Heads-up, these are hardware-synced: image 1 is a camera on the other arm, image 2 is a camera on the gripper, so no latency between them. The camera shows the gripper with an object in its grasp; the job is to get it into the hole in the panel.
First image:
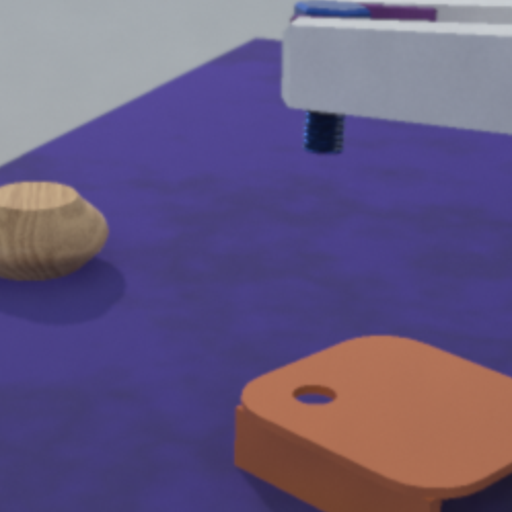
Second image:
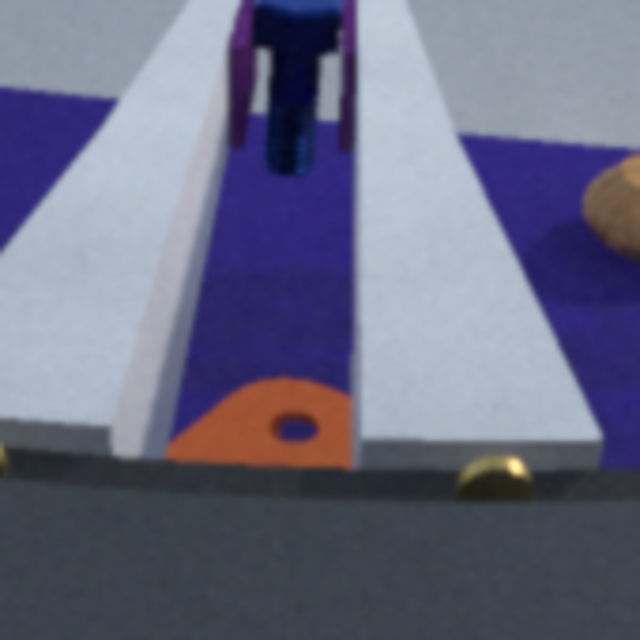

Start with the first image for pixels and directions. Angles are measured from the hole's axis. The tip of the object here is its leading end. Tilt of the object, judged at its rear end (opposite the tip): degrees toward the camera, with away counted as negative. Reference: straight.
-3°
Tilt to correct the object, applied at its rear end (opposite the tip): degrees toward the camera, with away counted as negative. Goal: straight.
3°
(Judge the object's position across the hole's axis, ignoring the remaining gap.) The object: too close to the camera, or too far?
Too close
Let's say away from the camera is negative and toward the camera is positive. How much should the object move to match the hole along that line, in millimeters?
-1.4 mm
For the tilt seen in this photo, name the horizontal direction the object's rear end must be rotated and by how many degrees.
Left, 2°
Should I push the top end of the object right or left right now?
Left
